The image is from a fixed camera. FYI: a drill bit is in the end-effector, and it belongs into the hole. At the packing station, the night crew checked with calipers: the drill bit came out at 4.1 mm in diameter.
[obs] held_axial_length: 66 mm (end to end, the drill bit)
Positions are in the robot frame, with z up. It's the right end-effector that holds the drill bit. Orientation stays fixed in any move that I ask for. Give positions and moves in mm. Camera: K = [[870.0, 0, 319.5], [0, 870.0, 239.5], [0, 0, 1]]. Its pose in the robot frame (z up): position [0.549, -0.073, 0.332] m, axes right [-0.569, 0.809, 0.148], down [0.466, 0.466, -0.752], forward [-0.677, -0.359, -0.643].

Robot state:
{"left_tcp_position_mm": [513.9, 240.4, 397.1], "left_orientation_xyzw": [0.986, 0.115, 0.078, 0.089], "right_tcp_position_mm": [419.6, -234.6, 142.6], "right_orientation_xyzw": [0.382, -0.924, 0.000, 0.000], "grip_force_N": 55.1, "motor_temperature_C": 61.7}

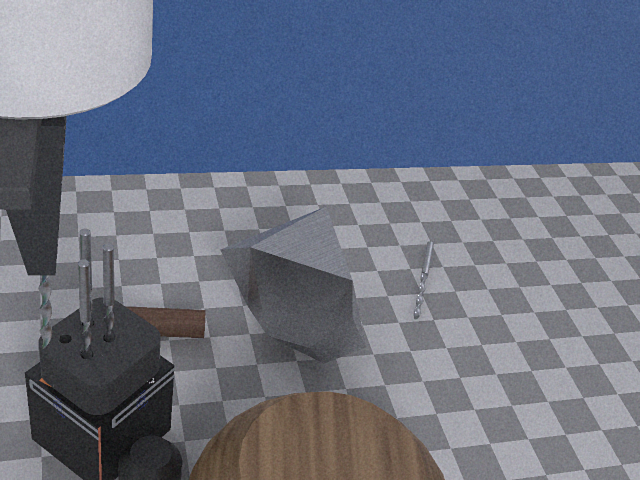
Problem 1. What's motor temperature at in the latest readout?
61.7 C
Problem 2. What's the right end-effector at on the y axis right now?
-234.6
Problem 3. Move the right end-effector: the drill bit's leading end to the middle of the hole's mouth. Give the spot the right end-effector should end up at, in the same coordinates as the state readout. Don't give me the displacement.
[389.7, -260.2, 102.3]
